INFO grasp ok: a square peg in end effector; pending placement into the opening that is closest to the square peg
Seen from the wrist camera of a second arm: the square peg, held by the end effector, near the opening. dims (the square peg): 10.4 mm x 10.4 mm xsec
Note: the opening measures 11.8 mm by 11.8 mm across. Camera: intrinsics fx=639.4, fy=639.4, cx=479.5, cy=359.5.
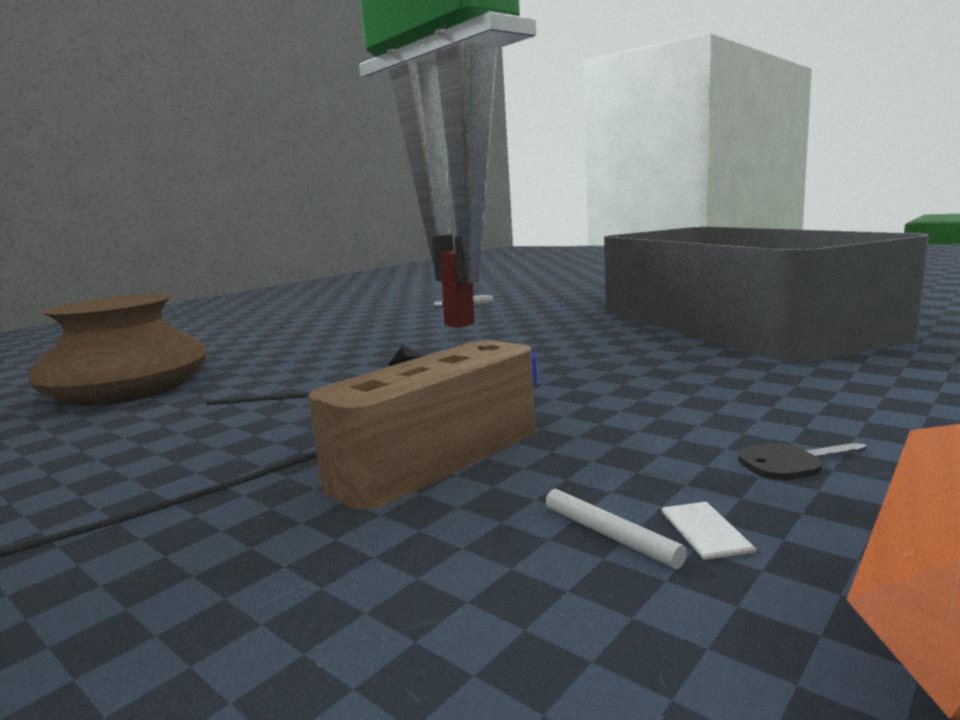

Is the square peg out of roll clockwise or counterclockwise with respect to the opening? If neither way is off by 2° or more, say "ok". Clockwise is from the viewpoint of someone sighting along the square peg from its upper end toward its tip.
clockwise

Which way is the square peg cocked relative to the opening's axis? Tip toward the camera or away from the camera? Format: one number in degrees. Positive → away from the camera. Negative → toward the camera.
2

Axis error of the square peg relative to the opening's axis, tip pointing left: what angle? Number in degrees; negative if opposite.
2

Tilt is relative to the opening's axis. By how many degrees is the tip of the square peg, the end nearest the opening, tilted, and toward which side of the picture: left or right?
2° to the left

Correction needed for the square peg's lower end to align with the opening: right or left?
left

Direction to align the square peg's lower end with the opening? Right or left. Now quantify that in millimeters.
left, 4 mm
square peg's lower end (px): [459, 324]
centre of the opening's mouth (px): [453, 359]
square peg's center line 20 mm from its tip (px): [457, 280]
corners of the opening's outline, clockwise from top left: [435, 360], [453, 354], [472, 357], [453, 363]
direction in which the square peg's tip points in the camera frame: [0.03, 0.96, 0.28]
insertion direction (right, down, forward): [0.07, 0.97, 0.25]
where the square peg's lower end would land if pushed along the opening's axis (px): [462, 357]
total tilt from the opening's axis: 3°
